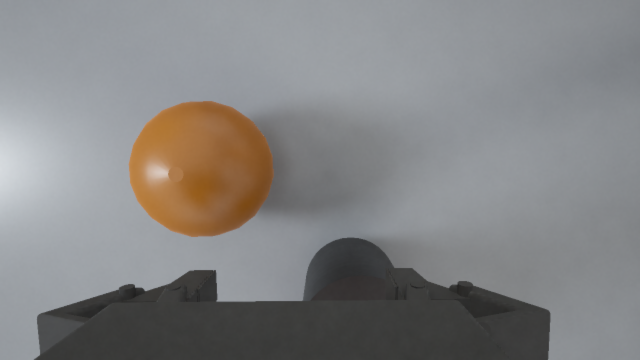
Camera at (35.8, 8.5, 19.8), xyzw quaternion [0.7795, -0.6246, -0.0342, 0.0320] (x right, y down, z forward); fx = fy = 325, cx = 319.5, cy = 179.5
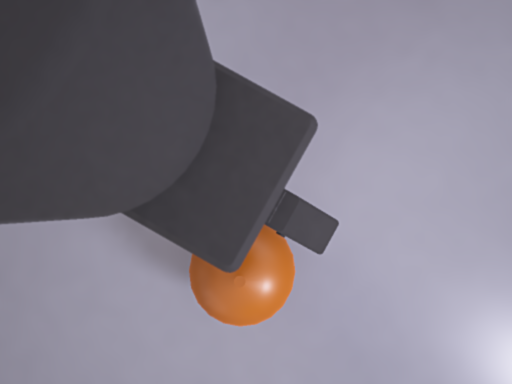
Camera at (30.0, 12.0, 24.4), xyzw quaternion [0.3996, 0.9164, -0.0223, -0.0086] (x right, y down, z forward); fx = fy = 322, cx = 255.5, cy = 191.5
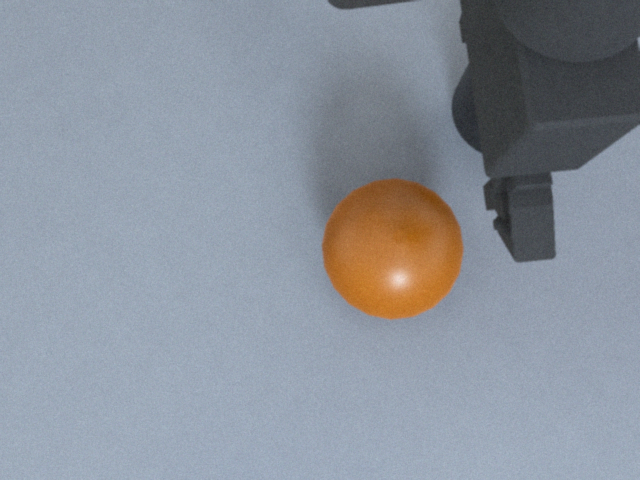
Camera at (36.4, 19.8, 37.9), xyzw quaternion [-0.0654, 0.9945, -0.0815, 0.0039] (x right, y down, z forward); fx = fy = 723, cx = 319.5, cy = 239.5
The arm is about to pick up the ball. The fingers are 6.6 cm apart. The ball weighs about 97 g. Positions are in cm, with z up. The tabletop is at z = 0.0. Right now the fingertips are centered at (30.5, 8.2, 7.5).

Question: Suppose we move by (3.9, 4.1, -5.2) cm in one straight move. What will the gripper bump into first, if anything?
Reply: The ball
